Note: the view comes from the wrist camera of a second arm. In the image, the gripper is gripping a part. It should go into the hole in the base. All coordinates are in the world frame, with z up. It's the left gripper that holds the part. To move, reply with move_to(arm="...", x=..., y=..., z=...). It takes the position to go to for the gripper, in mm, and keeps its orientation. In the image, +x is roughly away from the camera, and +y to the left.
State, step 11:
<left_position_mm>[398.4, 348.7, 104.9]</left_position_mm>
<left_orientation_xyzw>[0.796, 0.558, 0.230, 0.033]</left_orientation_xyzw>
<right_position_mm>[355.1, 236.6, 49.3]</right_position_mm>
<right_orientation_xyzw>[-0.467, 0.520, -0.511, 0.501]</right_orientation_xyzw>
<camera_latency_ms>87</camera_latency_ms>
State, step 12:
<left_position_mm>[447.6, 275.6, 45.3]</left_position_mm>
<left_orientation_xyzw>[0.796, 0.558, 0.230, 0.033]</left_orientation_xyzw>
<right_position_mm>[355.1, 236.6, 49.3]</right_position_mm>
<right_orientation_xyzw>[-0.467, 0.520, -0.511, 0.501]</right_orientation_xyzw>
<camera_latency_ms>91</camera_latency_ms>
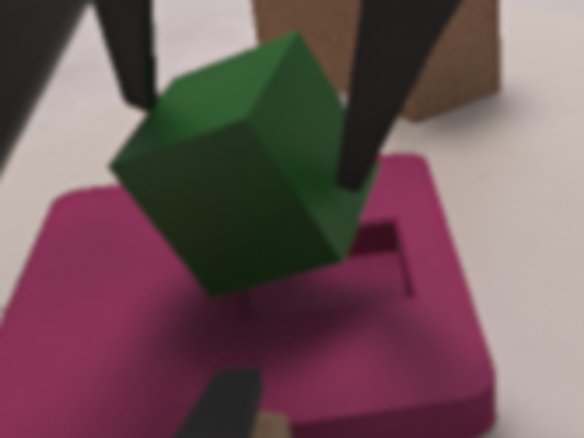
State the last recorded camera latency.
91 ms
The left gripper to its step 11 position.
move_to(arm="left", x=398.4, y=348.7, z=104.9)
